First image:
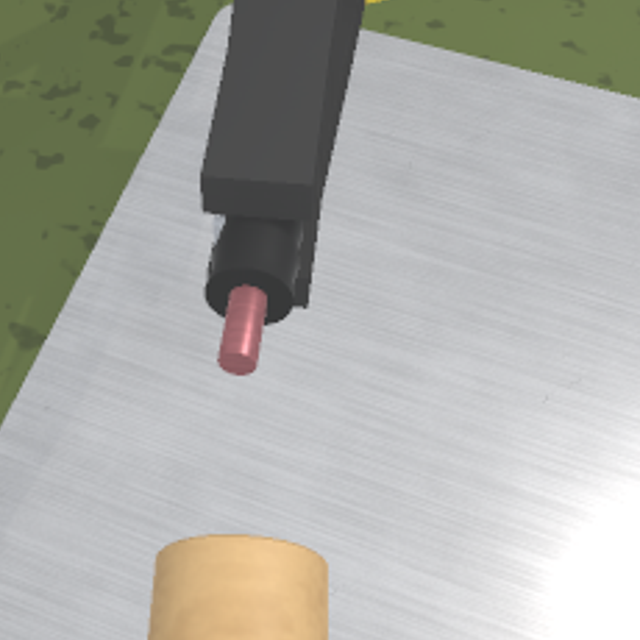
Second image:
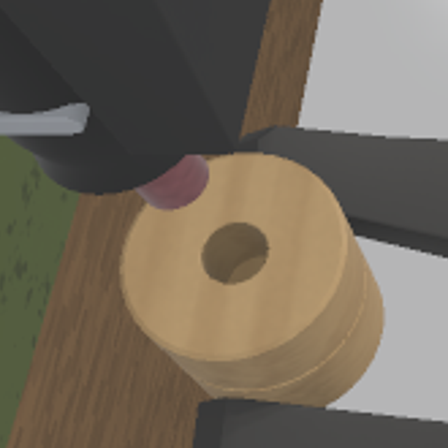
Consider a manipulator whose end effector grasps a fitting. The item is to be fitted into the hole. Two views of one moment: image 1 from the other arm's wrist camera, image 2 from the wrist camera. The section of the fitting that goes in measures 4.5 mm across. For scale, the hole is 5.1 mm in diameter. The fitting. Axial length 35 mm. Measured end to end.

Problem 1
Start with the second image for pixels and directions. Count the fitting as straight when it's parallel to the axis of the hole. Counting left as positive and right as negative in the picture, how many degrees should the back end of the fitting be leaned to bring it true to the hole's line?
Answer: -7.4°

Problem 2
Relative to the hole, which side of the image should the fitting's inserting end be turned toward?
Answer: Left

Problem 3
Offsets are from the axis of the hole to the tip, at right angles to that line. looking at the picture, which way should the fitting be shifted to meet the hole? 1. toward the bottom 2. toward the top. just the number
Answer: 2

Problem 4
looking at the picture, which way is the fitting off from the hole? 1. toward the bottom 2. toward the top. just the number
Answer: 1

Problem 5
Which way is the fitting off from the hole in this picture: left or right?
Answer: right
